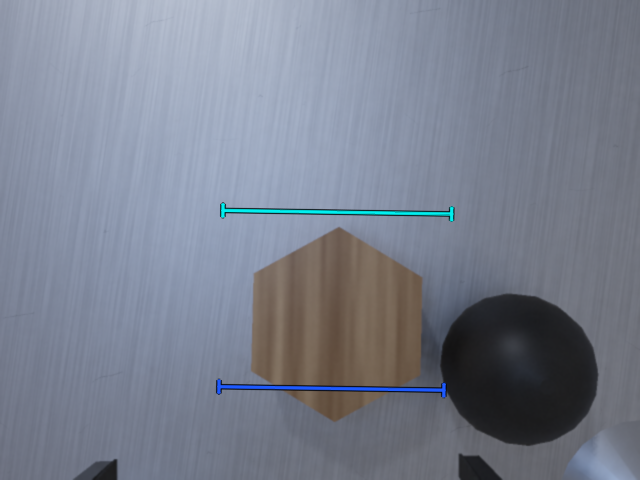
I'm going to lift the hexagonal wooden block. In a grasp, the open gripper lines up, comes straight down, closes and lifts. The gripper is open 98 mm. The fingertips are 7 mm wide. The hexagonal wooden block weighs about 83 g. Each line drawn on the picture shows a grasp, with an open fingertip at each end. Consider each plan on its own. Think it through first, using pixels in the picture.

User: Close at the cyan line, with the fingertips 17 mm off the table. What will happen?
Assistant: Open fingertips: (222, 210) and (451, 213)
Way in: clear.
Between the pads: nothing. They close 4 mm to the side of it.
Answer: The fingers miss it, and close on air.

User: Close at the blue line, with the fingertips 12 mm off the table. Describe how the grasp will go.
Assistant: Open fingertips: (218, 386) and (443, 390)
Way in: a finger hits the ball at (478, 409).
Answer: A finger hits the ball on the way in.
